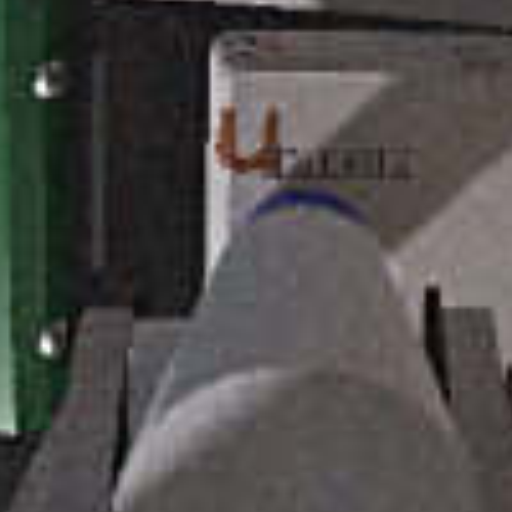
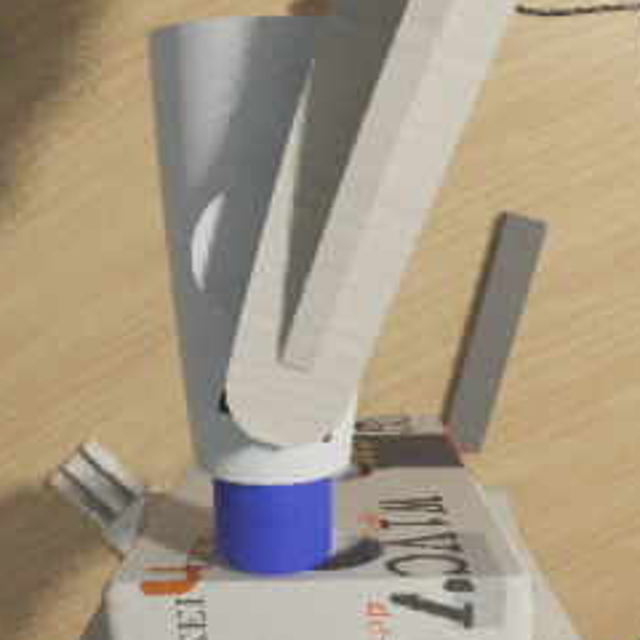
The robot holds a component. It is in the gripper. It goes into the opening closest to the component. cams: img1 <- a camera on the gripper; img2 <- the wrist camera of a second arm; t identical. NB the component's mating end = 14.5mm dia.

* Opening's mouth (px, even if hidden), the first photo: x=328, y=298
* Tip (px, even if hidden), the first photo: x=304, y=250
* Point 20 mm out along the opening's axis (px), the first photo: x=353, y=368
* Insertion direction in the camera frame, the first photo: [-0.20, -0.35, 0.92]
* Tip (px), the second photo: x=273, y=550
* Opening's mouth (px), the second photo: x=322, y=549
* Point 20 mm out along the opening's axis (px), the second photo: x=318, y=394
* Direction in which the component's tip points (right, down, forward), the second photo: [-0.04, 0.92, 0.39]
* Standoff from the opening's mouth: 1 mm
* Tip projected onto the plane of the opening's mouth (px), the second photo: x=274, y=557
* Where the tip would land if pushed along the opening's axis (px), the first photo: x=303, y=247

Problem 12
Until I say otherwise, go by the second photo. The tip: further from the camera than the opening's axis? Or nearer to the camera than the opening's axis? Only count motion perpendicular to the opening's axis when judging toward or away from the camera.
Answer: Nearer

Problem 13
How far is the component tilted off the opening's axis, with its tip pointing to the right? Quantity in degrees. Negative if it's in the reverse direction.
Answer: -1

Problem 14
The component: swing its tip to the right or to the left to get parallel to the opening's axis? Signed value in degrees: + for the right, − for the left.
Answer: 1

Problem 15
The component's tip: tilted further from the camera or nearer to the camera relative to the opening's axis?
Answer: Further

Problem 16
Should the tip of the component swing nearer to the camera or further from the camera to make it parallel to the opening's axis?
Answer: Nearer

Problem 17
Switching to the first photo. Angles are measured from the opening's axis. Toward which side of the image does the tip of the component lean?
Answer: Right
